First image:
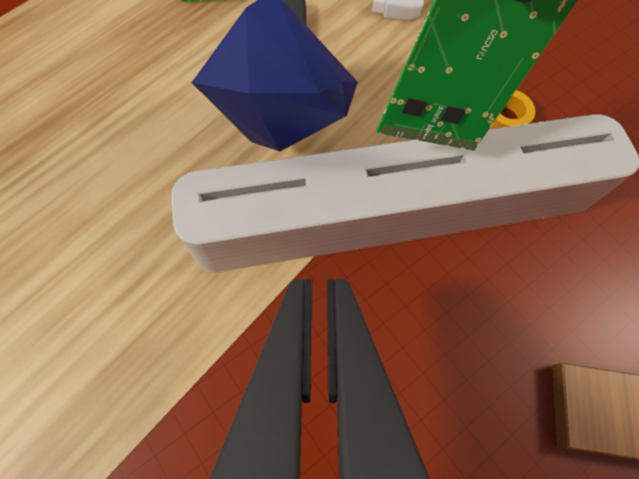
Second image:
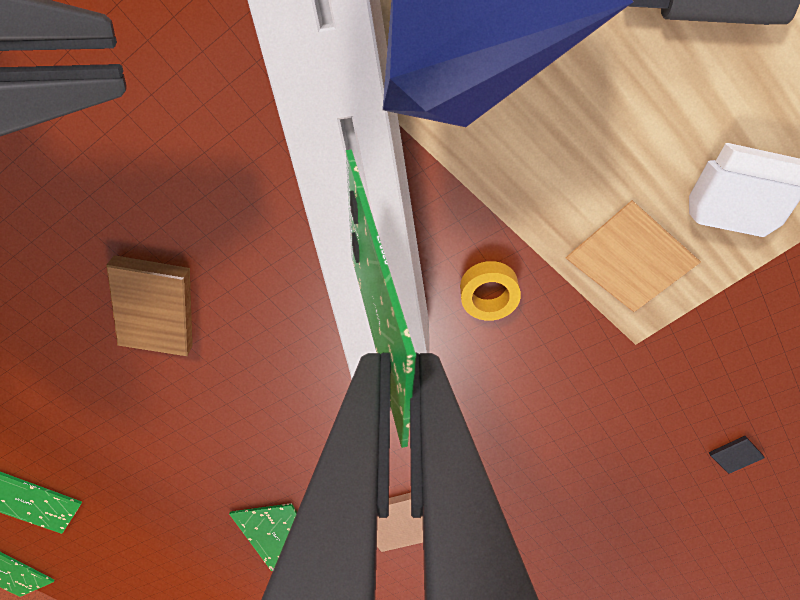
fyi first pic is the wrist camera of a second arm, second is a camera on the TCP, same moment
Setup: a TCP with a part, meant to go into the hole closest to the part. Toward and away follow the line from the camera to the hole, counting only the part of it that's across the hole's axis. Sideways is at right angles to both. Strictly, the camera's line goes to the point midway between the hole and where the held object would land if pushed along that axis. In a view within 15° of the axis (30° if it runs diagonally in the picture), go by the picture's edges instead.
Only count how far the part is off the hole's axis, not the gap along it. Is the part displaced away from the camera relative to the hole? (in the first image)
No
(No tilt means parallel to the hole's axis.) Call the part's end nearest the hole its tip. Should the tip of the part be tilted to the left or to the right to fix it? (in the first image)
The tip should be tilted to the right.
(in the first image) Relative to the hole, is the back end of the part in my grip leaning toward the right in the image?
Yes
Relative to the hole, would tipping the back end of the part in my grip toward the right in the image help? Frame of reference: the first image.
No
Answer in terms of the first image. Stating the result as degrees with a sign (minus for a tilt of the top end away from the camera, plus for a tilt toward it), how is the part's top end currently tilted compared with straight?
-20°
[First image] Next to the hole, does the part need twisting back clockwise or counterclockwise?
counterclockwise
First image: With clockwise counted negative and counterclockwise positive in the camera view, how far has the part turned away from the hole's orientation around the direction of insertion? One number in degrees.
-9°
